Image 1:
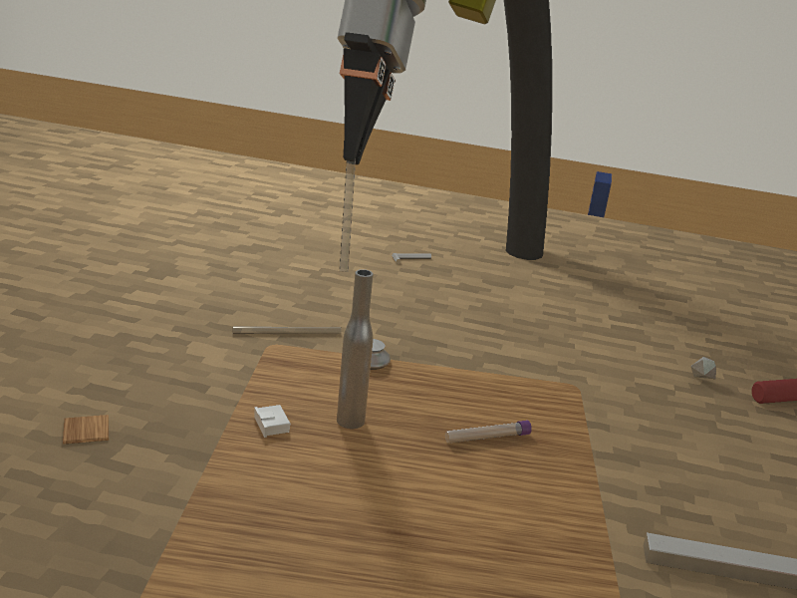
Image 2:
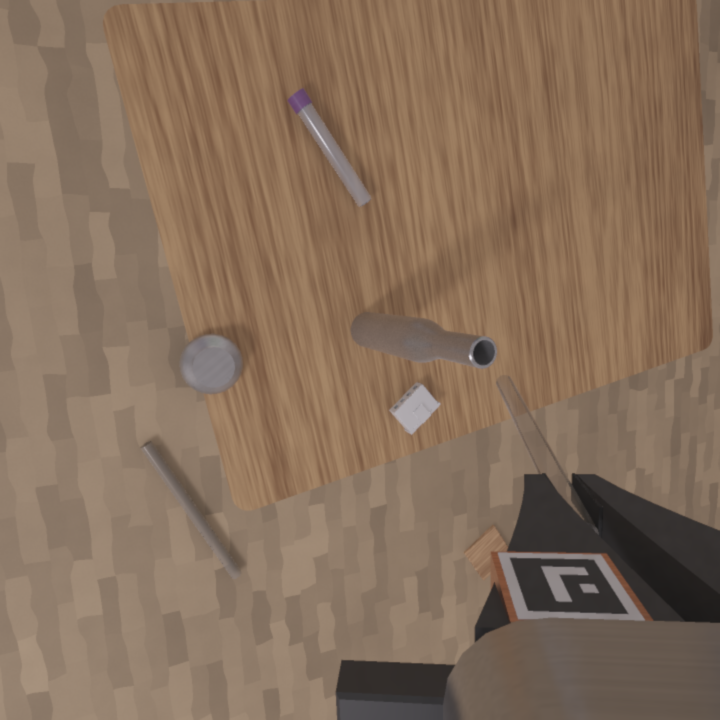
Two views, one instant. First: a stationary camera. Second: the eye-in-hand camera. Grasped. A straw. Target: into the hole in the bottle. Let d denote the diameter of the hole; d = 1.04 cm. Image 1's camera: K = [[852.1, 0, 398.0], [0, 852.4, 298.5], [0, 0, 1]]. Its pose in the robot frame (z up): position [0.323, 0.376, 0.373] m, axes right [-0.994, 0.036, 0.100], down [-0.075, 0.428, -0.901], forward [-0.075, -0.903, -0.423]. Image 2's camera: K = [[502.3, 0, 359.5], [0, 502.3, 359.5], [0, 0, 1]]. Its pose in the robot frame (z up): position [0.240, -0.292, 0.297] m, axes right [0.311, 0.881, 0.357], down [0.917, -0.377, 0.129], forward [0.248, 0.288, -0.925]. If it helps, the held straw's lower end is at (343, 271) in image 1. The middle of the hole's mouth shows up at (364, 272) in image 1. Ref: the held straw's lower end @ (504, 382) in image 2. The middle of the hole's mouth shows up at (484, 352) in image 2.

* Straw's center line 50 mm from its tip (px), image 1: (348, 202)
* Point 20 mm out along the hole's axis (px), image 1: (366, 247)
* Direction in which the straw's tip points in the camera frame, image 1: [-0.06, 1.00, -0.05]
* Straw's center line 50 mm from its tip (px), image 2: (532, 436)
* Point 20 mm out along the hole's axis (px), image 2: (515, 359)
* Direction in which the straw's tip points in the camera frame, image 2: [0.10, -0.30, 0.95]
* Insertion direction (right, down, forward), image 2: [-0.36, -0.13, 0.93]
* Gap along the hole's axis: 0.0017 m
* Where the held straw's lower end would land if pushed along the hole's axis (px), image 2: (501, 381)
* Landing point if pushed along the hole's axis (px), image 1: (343, 273)
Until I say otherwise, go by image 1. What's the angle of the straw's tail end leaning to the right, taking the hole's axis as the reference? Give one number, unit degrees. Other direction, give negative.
-1
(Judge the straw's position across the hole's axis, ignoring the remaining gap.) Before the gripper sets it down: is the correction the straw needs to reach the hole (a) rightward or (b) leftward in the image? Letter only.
a
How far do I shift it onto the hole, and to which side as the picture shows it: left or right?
14.7 mm to the right
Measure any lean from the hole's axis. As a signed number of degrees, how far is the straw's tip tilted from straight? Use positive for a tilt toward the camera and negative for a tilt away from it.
+28°
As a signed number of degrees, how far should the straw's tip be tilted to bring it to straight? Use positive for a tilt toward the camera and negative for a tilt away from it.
-28°
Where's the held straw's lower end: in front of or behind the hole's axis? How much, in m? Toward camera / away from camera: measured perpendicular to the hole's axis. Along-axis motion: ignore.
In front, 0.0048 m
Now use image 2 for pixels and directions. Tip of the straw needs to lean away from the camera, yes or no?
No
